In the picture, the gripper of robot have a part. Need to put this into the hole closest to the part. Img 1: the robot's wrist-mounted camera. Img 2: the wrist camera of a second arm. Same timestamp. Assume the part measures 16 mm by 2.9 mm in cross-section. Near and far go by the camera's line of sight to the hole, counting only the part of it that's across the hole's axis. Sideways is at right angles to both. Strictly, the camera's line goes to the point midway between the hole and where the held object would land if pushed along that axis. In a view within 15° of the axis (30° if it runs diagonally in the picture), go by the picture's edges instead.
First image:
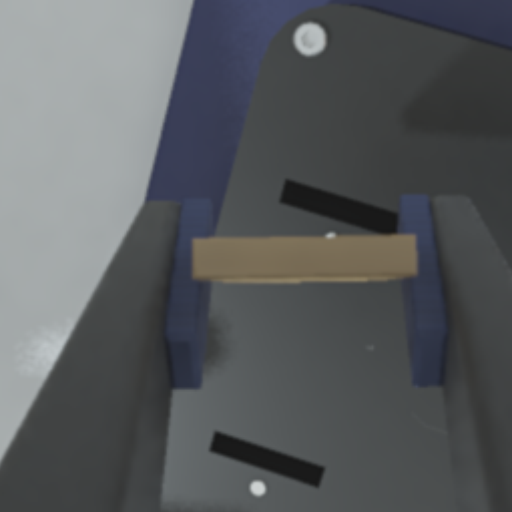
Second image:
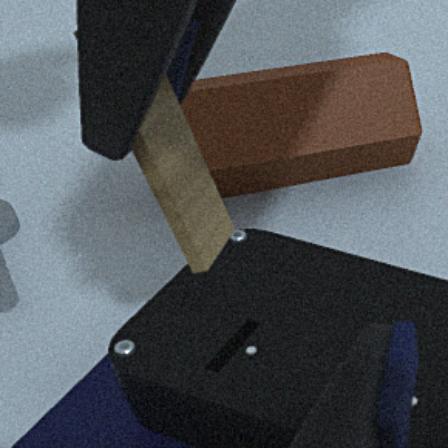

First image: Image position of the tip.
[308, 268]

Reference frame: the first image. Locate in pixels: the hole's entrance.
[341, 208]

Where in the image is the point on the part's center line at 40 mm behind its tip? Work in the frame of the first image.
[304, 258]

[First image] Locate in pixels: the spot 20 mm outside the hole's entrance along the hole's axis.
[321, 239]

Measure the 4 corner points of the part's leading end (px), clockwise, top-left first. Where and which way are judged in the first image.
[235, 256], [380, 253], [381, 280], [235, 282]

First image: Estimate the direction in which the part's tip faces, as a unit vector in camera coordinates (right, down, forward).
[0.04, 0.01, 1.00]

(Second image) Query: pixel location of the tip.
[215, 251]

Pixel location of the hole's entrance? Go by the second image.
[233, 345]

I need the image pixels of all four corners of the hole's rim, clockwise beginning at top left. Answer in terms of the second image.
[247, 319], [261, 323], [217, 373], [203, 368]

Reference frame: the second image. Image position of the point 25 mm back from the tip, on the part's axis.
[155, 124]

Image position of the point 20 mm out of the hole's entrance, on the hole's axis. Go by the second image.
[212, 272]

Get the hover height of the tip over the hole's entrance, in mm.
25.8 mm

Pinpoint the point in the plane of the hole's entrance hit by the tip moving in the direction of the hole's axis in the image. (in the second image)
[241, 348]

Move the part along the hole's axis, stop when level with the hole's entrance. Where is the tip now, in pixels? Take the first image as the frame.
[336, 223]

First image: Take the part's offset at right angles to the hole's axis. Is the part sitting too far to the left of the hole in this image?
Yes

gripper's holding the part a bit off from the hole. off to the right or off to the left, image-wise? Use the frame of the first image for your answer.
to the left

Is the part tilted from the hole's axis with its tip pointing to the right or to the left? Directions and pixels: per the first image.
left

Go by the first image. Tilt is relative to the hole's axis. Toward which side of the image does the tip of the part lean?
Left

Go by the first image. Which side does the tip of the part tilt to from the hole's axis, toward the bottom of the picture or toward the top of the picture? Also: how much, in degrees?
down, 14°

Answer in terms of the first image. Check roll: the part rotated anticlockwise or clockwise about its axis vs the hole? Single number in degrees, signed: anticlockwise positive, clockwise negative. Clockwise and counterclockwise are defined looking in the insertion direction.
18

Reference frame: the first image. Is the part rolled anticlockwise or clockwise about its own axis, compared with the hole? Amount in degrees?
anticlockwise, 18°

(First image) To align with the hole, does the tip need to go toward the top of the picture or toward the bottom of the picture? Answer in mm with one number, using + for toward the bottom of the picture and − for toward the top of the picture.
-2.0
